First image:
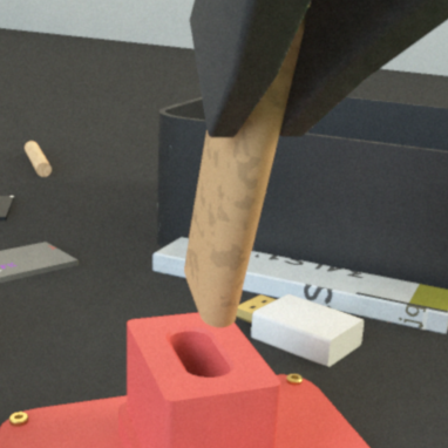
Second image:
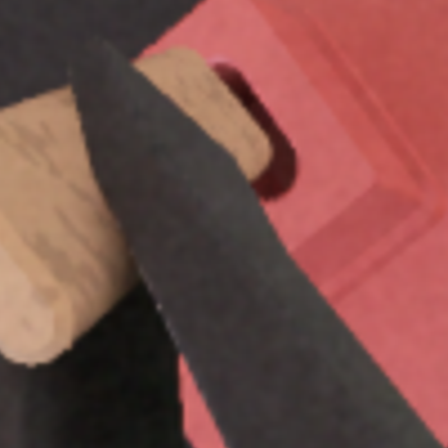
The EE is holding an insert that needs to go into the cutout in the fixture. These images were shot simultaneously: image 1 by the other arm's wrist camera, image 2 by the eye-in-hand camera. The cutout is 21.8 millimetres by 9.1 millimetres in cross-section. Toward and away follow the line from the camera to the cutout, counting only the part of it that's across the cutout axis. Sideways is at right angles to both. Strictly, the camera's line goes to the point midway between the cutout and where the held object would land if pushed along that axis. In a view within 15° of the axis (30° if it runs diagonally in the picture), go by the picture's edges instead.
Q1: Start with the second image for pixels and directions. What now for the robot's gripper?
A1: Swing the insert's rear end 10° up in the image and 18° farther from the camera, pivoting on its tip. Move the insert 1 mm down in the image and 1 mm farther from the camera. Then push it straight in.
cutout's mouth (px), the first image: (198, 350)
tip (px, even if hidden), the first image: (208, 296)
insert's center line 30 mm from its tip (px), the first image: (232, 176)
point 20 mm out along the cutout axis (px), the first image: (202, 261)
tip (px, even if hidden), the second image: (213, 111)
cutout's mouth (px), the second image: (240, 129)
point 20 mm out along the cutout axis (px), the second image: (178, 103)
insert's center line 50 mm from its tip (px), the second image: (119, 168)
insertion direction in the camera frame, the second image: [0.57, 0.17, 0.81]
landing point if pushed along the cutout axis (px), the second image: (250, 127)
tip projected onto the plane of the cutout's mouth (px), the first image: (206, 351)
